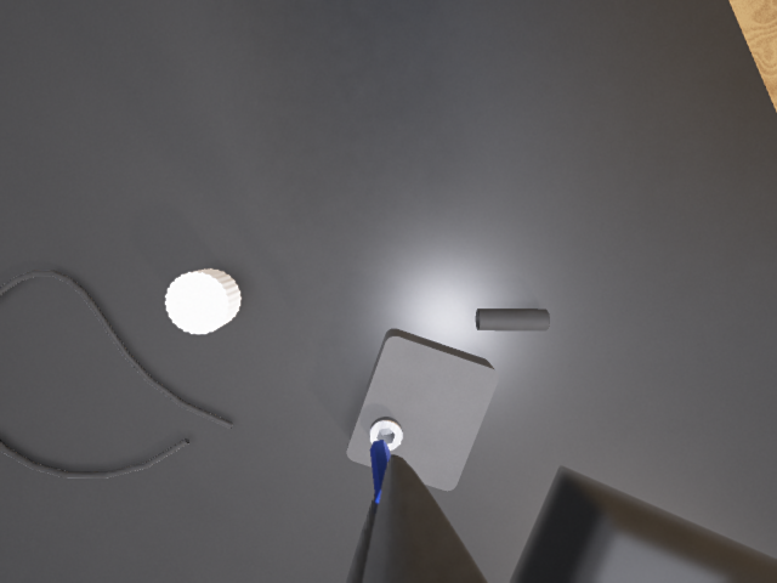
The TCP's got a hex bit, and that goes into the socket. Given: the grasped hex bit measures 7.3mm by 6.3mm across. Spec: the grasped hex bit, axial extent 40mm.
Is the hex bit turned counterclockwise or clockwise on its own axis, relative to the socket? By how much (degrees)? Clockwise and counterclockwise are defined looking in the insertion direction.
4 degrees clockwise
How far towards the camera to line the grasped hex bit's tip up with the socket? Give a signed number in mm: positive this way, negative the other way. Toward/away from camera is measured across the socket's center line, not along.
-1
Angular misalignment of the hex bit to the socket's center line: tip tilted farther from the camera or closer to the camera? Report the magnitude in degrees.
6 degrees farther
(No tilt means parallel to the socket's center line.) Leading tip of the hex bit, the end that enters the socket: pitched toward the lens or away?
Away
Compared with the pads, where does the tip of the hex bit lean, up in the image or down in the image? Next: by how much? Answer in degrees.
0 degrees
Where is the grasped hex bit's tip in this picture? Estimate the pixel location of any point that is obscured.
[379, 447]
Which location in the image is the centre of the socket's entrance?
[385, 436]
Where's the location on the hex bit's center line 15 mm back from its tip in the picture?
[382, 464]
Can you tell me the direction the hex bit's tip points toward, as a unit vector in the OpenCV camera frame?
[-0.09, -0.04, 1.00]
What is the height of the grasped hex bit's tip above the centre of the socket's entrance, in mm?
11
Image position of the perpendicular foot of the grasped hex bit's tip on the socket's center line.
[386, 449]
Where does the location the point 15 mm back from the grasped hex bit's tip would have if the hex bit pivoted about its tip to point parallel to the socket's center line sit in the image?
[378, 468]
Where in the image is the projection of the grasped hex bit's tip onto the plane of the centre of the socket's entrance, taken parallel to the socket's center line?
[379, 434]
